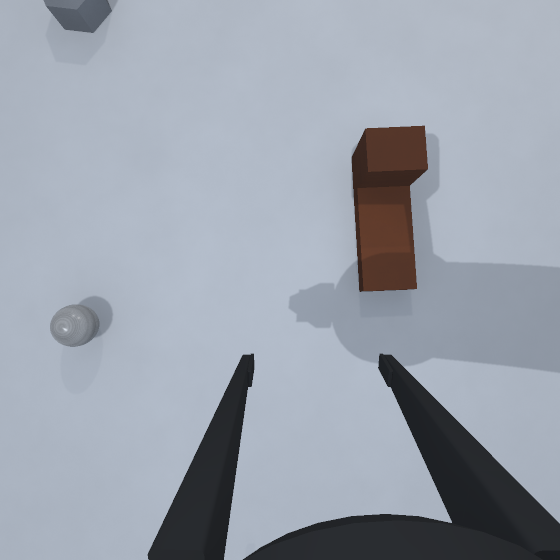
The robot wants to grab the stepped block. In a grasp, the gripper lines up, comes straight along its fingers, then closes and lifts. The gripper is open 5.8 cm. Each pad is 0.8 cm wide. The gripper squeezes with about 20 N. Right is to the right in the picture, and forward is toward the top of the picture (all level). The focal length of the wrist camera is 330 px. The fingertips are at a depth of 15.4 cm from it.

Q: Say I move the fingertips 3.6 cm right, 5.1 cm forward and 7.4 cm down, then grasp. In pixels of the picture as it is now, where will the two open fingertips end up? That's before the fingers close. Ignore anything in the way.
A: (315, 268) and (398, 268)

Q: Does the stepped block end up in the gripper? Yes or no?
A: No

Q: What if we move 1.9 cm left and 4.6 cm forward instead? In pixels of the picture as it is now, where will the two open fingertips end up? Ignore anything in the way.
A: (214, 262) and (335, 262)

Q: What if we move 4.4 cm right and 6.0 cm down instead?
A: (329, 344) and (419, 344)

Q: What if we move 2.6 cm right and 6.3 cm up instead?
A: (327, 401) and (538, 401)

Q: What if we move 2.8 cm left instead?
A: (194, 360) and (318, 360)

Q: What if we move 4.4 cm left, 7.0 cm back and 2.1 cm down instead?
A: (171, 489) and (283, 489)

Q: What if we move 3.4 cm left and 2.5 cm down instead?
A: (195, 352) and (302, 352)
